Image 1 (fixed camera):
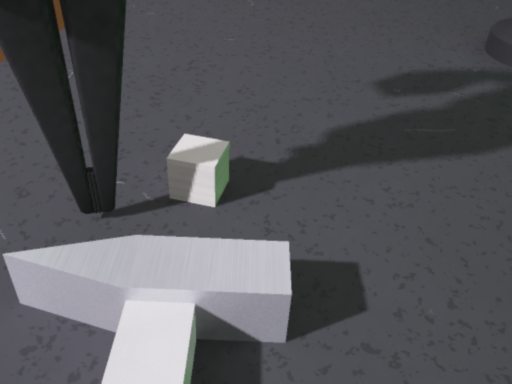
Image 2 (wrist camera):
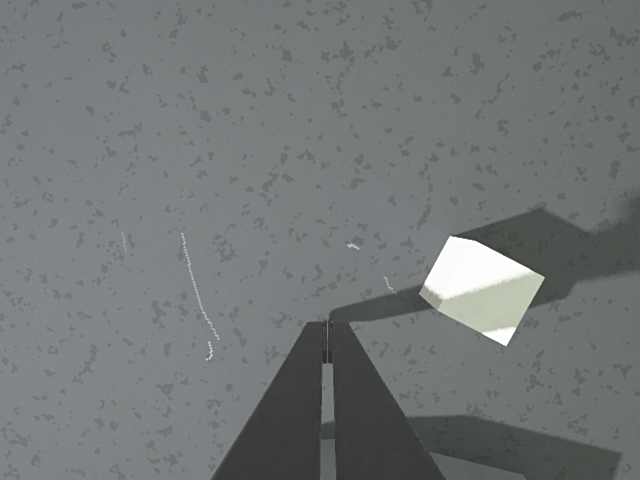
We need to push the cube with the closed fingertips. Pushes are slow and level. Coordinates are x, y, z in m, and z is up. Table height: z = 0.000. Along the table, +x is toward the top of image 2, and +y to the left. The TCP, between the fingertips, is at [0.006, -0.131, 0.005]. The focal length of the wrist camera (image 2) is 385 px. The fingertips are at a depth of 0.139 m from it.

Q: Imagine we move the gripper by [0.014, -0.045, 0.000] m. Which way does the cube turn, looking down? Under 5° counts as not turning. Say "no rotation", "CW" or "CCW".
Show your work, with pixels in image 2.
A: The push goes from [327, 326] to [453, 287].
In image 2, it goes mostly right.
The center of mass is at [475, 286]. Projected to the push's height, it's at [468, 282].
The push's line passes through the center of mass.
Pushing right, through the center of mass, slides it with almost no turn.
Answer: no rotation
